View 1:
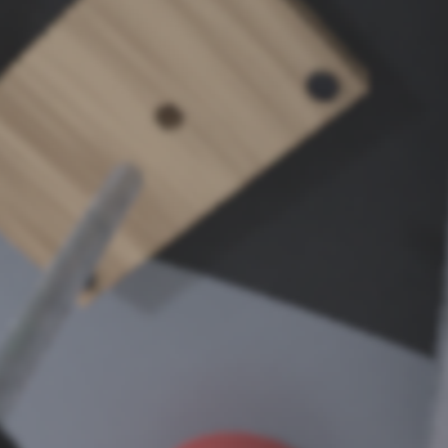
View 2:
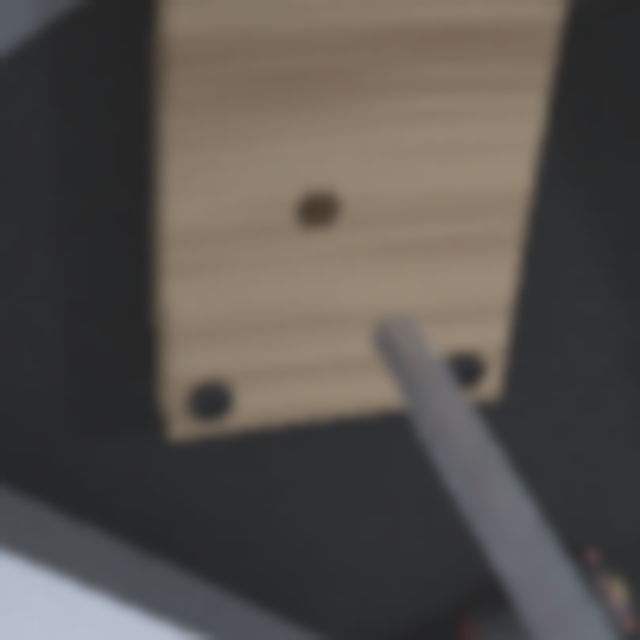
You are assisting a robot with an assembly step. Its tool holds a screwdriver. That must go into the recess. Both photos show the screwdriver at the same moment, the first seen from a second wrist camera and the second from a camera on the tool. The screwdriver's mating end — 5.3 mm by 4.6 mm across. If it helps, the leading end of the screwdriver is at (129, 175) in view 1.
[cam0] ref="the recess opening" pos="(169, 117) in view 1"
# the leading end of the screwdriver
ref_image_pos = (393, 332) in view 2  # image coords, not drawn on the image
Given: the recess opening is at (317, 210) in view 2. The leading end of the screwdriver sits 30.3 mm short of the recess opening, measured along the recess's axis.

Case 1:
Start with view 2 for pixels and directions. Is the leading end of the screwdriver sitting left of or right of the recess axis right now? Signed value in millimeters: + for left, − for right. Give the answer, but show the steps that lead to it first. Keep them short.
Tip at (393, 332), recess at (317, 210)
Gap along the axis ≈ 30.3 mm
Pushed straight in, it lands at (339, 207)
Its miss has a component of 21.3 px right
Scale that way ≈ 8.85 px/mm
Offset = 21.3 / 8.85 = 2.4 mm
Final answer: -2.4
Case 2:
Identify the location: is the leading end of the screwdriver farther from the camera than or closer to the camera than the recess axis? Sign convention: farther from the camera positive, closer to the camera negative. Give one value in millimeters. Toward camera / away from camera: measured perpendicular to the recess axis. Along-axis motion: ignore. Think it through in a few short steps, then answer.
View 2: tip at (393, 332), recess at (317, 210)
View 1: tip at (129, 175), recess at (169, 117)
Let g be the gap along the axis, d the offset away from view 2's camera, and s the offset to the right in view 2
s ≈ 2.4 mm
In view 2 it looks 15.2 mm out along the axis: 0.48 g + 0.88 d - 0.01 s = 15.2
In view 1 it looks 10.9 mm out along the axis: 0.39 g - 0.92 d - 0.04 s = 10.9
Solving: g = 30.2 mm, d = 0.8 mm
Final answer: 0.8
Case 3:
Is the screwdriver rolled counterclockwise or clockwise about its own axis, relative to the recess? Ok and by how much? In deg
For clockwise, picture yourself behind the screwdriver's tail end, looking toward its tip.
Can't tell exactly from this view: somewhere between 3 degrees clockwise and 37 degrees counterclockwise. A closer look or another angle would help.
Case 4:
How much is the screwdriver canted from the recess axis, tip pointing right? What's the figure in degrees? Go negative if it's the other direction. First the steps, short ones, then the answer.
Tip at (393, 332)
30 mm back along its center line: (487, 489)
If it were straight, that would be at (467, 502)
The difference has a component of 22.8 px right
At about 11.54 px/mm, that's 22.8 / 11.54 = 2.0 mm
Its tail end leans asin(2.0 / 30) = 4° that way, so its tip points left
Final answer: -4
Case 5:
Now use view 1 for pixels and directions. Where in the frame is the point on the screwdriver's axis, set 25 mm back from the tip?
(85, 246)
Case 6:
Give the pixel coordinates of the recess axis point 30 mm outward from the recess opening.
(142, 185)
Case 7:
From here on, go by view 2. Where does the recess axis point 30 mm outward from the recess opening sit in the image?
(368, 335)
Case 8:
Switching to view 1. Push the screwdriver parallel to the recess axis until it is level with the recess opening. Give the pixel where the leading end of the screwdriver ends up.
(158, 108)
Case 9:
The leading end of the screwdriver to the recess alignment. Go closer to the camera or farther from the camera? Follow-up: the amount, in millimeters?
0.8 mm farther
